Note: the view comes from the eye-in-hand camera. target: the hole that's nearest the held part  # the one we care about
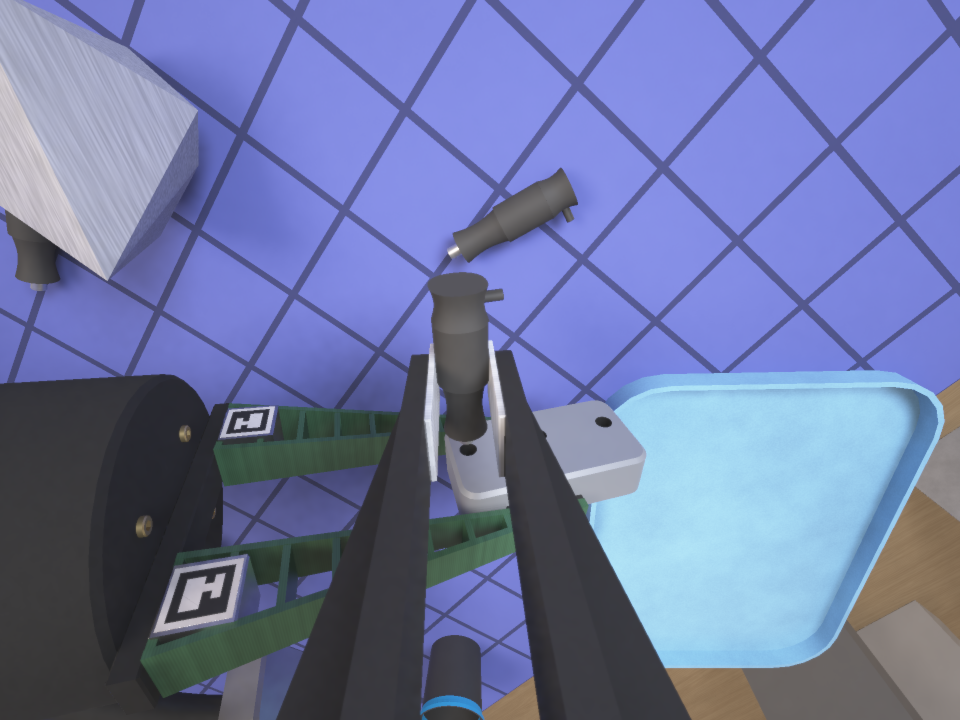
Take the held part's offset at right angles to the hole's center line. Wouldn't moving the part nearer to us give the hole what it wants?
No
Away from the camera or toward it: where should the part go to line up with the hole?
Away from it
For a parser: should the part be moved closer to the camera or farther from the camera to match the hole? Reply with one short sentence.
It should be moved farther from the camera.
